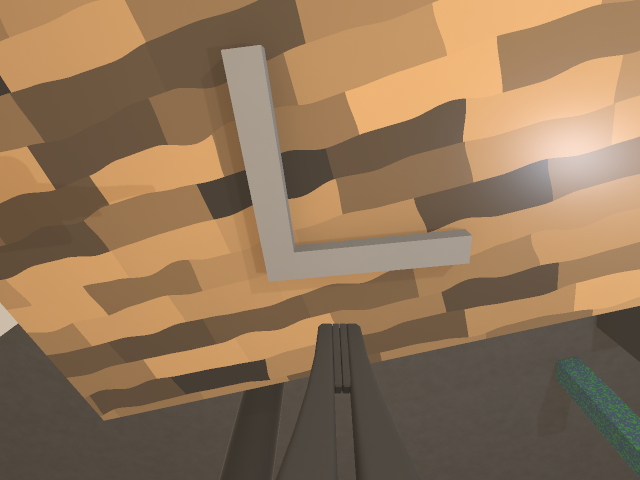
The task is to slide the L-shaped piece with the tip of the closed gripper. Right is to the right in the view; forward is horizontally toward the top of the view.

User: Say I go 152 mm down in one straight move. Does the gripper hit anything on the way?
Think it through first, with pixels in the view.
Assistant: Path of the gripper's tip: (339, 326) to (328, 200)
Height above the table: 125 mm to -27 mm
After 125 mm, a finger hits the table at (328, 213).
Answer: Yes
